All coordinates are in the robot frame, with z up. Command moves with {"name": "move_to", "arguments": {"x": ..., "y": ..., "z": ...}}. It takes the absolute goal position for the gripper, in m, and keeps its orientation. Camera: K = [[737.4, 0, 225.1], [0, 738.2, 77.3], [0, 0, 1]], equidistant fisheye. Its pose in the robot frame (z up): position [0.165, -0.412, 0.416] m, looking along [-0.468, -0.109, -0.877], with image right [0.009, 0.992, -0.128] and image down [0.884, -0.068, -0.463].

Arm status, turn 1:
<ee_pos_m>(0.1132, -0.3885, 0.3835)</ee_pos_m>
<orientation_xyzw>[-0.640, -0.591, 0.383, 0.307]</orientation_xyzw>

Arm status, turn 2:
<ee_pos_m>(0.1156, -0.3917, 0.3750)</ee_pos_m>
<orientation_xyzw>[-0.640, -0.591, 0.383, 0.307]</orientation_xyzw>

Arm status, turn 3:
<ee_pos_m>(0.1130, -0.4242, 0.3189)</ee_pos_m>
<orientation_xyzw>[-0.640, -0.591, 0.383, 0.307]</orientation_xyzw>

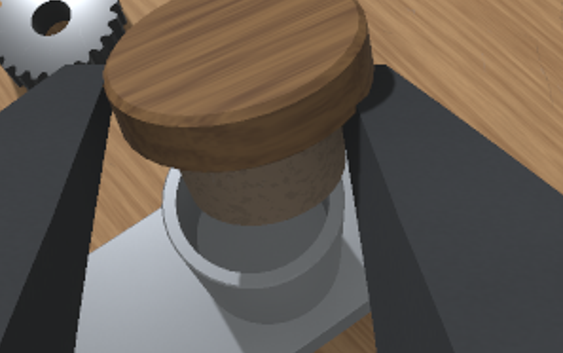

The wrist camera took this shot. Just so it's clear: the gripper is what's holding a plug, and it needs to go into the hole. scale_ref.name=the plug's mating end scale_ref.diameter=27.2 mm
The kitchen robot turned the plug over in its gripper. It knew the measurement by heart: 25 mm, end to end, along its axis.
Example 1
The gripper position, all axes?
(0.1130, -0.4242, 0.3189)

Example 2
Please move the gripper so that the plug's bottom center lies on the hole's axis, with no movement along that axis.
{"name": "move_to", "arguments": {"x": 0.1122, "y": -0.4281, "z": 0.3189}}

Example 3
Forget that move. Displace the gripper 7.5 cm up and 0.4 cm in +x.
{"name": "move_to", "arguments": {"x": 0.1170, "y": -0.4242, "z": 0.3939}}

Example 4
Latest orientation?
[-0.640, -0.591, 0.383, 0.307]
